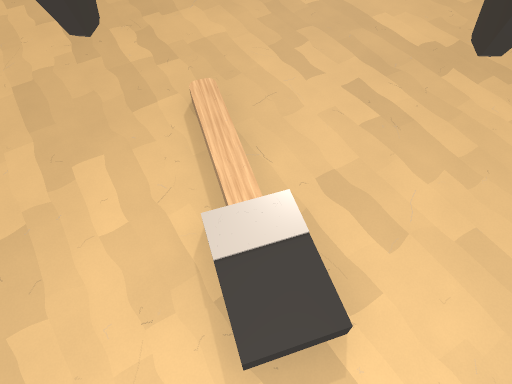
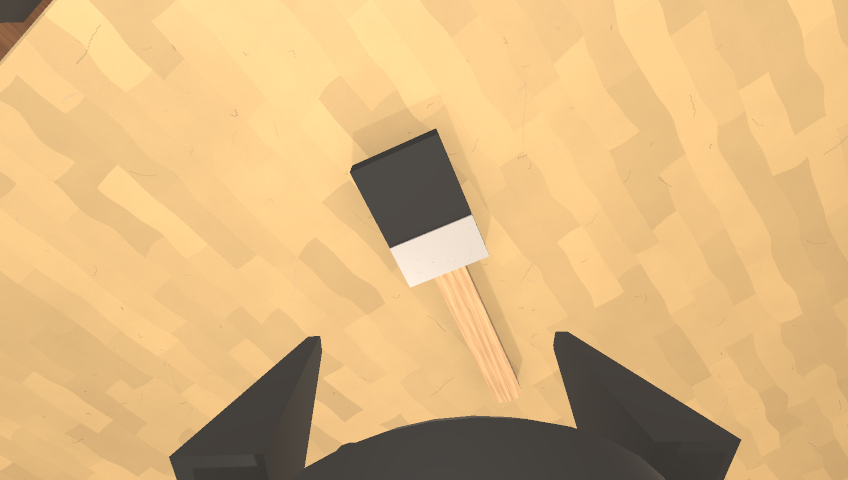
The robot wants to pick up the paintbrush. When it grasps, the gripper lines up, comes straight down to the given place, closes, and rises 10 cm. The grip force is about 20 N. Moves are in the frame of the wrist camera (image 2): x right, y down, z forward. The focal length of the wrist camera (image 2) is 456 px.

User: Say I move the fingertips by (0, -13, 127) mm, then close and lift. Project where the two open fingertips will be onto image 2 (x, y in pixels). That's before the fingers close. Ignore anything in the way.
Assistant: (373, 267) and (489, 266)

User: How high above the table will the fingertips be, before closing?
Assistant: 6 mm

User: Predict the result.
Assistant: It's held firmly, and lifts cleanly.
